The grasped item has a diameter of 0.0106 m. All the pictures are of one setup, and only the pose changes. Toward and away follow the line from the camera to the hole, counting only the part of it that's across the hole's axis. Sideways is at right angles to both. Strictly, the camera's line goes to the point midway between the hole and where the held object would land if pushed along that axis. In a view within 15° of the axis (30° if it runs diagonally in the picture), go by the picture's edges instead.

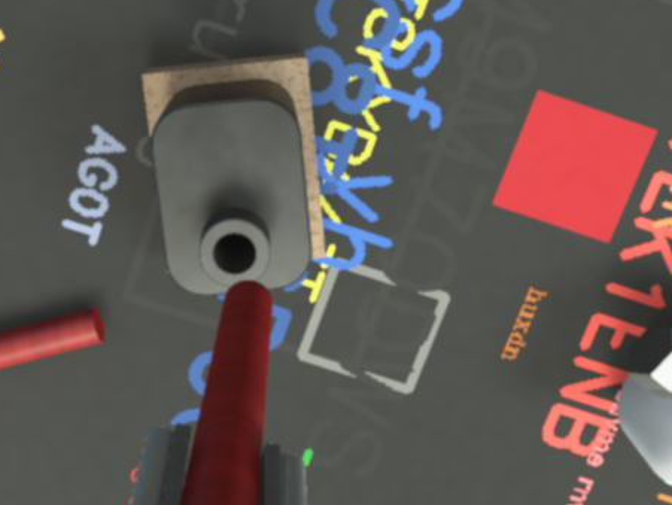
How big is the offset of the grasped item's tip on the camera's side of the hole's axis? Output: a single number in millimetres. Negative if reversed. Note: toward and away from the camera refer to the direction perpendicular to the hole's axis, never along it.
-0.1
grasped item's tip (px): [248, 303]

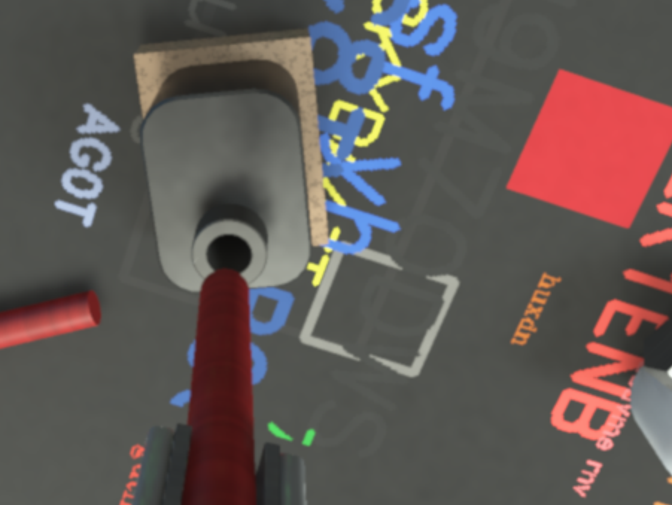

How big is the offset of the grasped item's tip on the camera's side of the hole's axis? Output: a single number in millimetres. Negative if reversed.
0.1

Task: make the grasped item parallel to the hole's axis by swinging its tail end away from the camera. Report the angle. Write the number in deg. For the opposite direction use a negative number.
4
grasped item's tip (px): [224, 292]

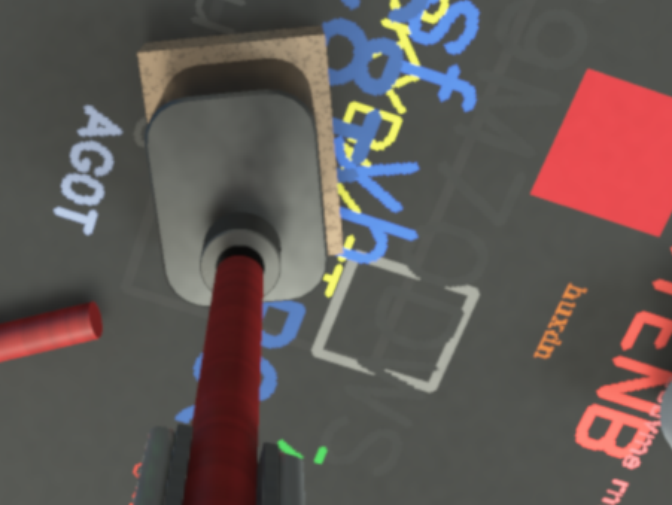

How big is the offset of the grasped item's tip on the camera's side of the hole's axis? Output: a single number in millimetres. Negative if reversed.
0.0

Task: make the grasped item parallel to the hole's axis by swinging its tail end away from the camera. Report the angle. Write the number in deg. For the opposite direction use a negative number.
0
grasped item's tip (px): [239, 278]

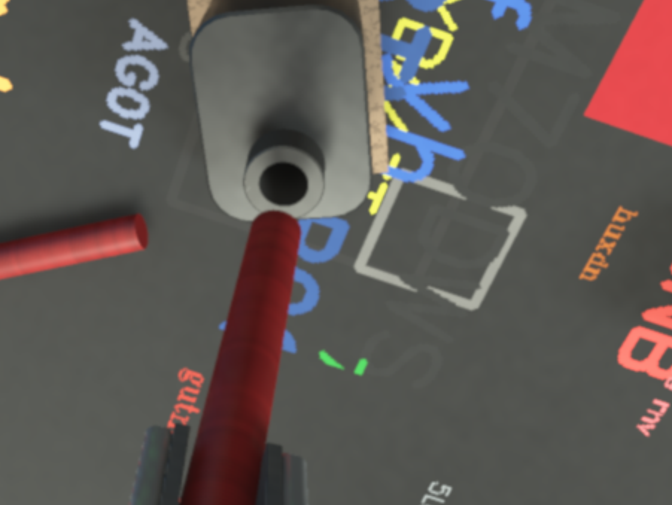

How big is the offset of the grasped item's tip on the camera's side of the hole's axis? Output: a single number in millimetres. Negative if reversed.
-4.6

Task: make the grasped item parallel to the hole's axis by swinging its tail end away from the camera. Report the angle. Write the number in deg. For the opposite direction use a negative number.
-7
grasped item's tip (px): [276, 230]

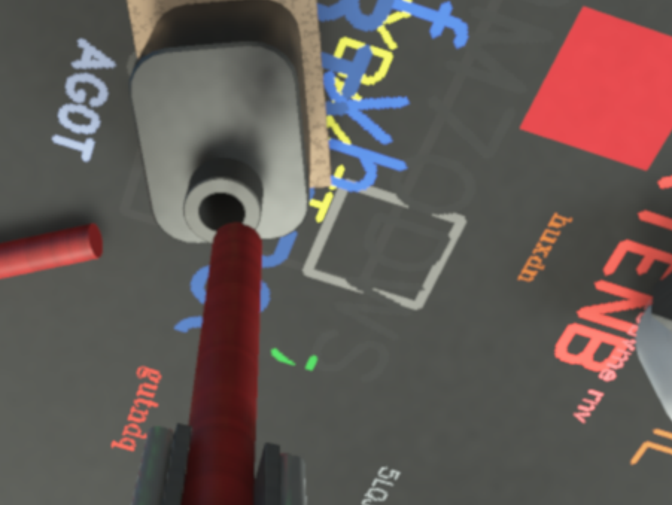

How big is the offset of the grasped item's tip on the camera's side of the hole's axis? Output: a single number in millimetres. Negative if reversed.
2.5

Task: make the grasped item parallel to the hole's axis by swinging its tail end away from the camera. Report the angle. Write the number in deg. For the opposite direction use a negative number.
1
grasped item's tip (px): [237, 244]

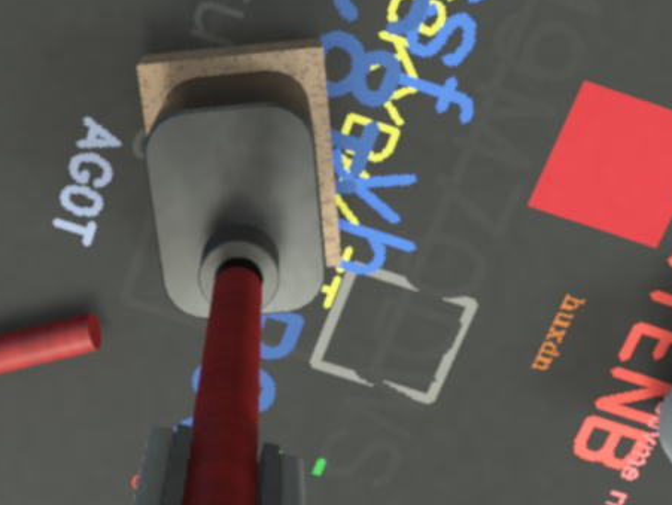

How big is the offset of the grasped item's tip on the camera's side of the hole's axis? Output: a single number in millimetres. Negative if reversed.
0.0

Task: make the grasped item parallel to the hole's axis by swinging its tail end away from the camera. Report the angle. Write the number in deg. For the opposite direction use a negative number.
2
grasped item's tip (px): [237, 290]

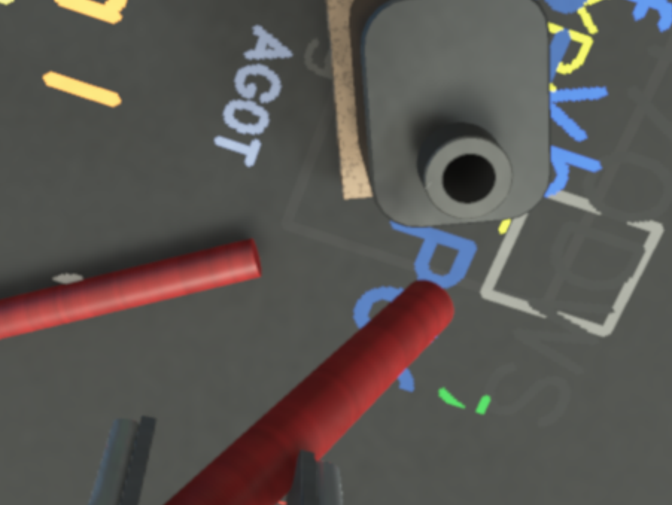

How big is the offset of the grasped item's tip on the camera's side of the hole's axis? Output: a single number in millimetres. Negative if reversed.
-17.6
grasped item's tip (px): [428, 304]

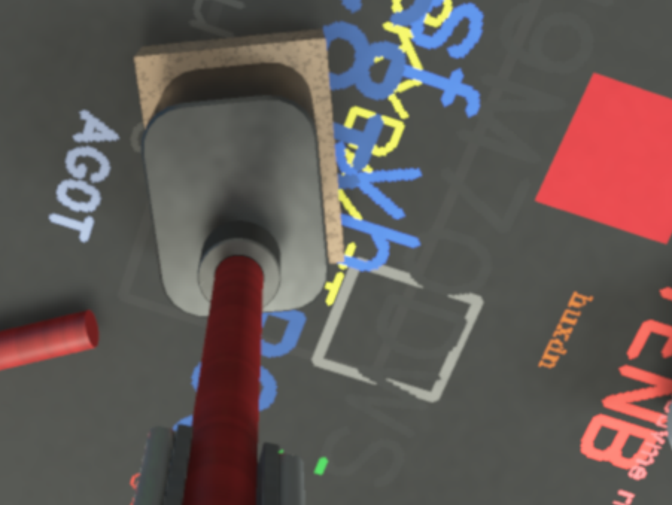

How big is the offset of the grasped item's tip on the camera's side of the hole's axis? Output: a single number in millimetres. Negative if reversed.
0.0

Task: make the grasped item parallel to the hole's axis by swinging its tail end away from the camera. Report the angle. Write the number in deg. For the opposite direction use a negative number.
0
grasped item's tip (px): [238, 278]
